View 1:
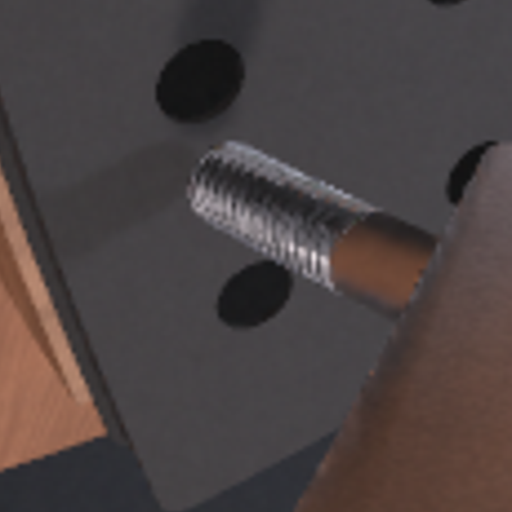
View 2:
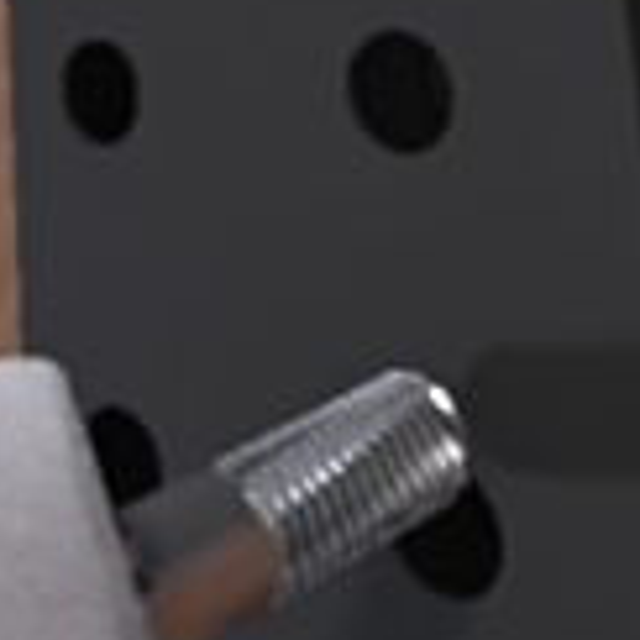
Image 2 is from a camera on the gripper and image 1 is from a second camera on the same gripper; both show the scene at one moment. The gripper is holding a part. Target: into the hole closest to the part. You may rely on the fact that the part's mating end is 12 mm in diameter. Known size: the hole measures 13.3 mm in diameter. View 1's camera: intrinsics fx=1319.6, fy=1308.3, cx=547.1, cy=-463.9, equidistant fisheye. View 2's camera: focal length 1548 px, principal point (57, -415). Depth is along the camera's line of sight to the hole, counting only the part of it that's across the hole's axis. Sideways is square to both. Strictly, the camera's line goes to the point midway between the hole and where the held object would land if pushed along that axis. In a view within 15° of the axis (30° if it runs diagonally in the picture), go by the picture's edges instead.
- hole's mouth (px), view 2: (442, 529)
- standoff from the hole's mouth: 7.5 mm
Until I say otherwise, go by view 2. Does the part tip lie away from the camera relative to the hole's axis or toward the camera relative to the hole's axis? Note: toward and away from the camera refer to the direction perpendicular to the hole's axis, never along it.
toward
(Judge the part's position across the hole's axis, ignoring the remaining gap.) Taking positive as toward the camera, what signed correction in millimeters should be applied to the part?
-8.0 mm
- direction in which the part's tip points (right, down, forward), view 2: [0.78, 0.00, 0.63]
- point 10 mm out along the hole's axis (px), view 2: (393, 558)
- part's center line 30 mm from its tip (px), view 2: (205, 553)
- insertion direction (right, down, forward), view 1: [-0.66, -0.16, 0.74]
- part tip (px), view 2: (423, 434)
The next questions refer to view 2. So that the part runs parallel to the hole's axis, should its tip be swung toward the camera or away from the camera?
away
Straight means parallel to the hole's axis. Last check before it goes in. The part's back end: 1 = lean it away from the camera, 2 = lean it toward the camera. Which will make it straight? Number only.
2
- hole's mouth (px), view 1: (201, 82)
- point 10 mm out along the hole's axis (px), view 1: (238, 119)
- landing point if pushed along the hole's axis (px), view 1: (195, 151)
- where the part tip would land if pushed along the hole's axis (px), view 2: (459, 416)
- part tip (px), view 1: (222, 180)
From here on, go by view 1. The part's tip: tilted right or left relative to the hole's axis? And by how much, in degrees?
left, 13°
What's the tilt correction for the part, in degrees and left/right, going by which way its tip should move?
13° right
